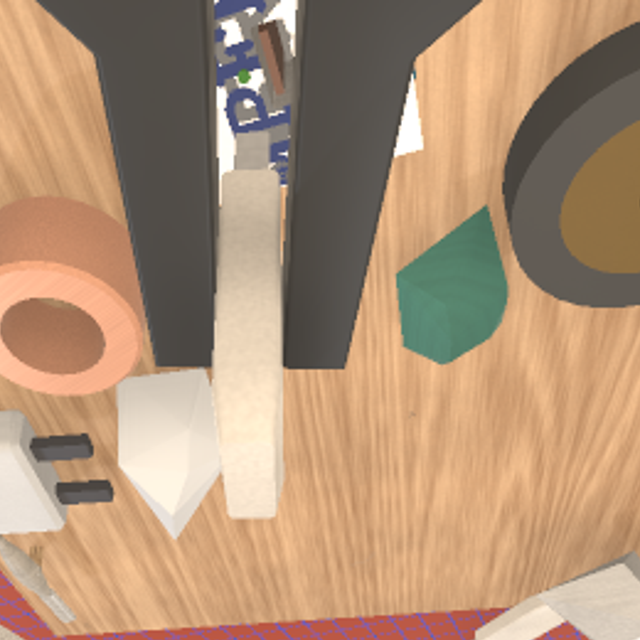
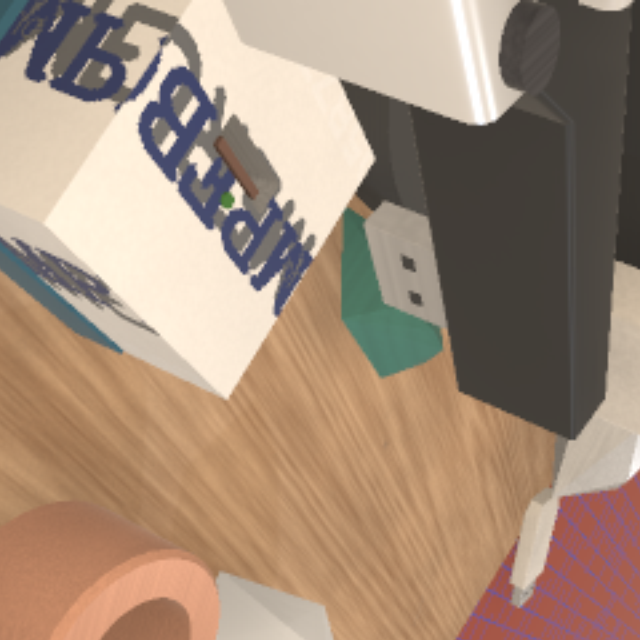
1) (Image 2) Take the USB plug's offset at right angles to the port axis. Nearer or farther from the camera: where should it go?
farther

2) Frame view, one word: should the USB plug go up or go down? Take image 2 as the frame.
up

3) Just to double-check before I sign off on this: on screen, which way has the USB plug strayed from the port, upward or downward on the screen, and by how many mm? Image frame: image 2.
Downward, 4 mm

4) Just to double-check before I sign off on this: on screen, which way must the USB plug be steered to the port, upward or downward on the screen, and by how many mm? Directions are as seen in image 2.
Upward, 4 mm

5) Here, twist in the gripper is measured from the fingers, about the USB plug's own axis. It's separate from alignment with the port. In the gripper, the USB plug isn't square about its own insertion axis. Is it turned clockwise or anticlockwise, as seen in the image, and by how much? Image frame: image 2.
anticlockwise, 3°

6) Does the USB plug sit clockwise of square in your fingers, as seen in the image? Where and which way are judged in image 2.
No

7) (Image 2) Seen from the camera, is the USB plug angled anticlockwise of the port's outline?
No
